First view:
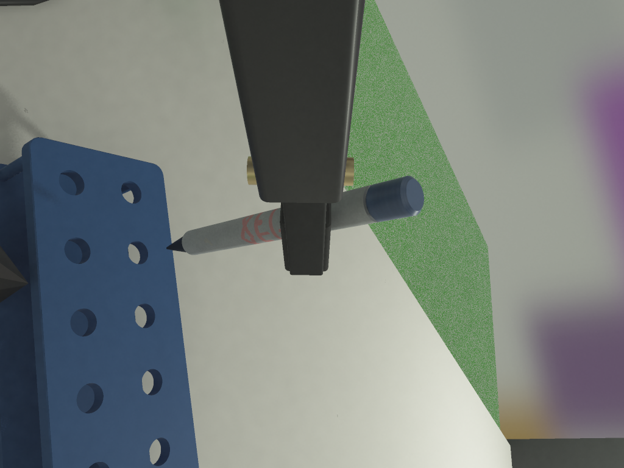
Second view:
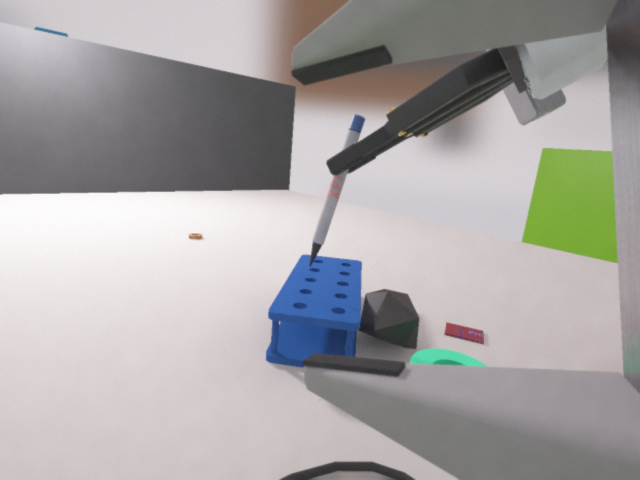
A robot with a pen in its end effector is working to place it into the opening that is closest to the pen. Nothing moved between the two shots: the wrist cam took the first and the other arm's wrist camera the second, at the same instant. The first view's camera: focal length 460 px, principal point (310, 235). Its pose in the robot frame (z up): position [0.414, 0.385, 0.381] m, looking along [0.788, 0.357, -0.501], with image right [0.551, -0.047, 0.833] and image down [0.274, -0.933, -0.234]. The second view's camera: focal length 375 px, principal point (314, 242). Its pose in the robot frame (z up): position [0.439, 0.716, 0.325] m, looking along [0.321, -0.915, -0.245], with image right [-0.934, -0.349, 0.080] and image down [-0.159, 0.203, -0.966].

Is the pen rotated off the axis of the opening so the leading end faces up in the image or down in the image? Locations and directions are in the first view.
Up

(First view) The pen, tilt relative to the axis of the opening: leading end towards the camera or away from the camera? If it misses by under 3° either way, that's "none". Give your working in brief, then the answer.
Leading end at (167, 248)
50 mm back along its center line: (239, 232)
If it were straight, that would be at (260, 217)
The difference has a component of 20.8 px towards the camera
At about 1.71 px/mm, that's 20.8 / 1.71 = 12.2 mm
Its tail end leans asin(12.2 / 50) = 14° that way, so its leading end points away from the camera
Final answer: Away

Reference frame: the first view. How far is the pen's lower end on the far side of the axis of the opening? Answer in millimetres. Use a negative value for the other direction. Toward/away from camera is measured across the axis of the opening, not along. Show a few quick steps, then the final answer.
The first view: leading end at (167, 248), opening at (138, 252)
The second view: leading end at (309, 266), opening at (305, 291)
Let g be the gap along the axis, d the offset away from the first view's camera, and s the offset downward in the first view
s ≈ 2.1 mm
In the first view it looks 11.3 mm out along the axis: 0.64 g + 0.77 d - 0.01 s = 11.3
In the second view it looks 19.6 mm out along the axis: 0.93 g - 0.06 d + 0.37 s = 19.6
Solving: g = 20.1 mm, d = -2.0 mm
Final answer: -2.0
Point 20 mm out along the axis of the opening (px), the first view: (168, 242)
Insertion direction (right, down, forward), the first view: [-0.83, 0.23, 0.50]
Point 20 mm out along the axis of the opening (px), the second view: (307, 267)
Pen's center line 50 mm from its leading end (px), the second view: (329, 205)
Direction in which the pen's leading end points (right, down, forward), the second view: [-0.31, 0.94, 0.15]
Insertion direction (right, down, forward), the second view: [-0.08, 0.97, 0.25]
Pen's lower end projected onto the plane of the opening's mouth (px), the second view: (307, 290)
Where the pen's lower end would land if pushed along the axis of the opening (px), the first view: (136, 258)
